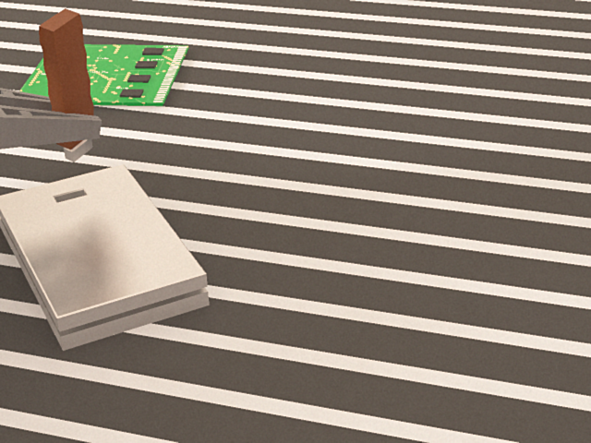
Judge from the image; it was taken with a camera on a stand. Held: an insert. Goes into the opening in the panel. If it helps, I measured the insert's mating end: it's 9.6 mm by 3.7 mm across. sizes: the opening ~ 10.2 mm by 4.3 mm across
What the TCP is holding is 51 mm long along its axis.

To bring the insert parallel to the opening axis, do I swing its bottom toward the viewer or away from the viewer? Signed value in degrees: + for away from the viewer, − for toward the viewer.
-9
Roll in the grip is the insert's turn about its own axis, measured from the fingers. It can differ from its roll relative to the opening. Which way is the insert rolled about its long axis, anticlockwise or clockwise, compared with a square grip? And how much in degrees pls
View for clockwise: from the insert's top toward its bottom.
31 deg anticlockwise
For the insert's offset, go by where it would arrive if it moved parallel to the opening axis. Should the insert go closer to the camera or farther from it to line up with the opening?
Closer
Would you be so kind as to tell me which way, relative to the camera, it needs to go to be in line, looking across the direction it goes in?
Toward the camera
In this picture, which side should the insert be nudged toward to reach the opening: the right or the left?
It should be nudged toward the left.
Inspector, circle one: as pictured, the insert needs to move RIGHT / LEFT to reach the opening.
Left
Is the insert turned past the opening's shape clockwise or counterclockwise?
counterclockwise
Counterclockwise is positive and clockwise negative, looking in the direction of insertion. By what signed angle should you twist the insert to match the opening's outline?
-32°
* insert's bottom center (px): (79, 153)
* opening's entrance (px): (70, 195)
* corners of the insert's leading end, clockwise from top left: (66, 158), (83, 144), (92, 147), (74, 162)
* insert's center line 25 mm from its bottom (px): (69, 90)
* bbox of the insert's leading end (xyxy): [66, 144, 92, 162]
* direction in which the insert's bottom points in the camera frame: [-0.01, 0.75, 0.66]
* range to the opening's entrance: 38.0 cm
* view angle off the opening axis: 60 deg
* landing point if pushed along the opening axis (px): (84, 190)
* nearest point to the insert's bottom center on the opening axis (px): (64, 158)
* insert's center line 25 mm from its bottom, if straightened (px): (68, 84)
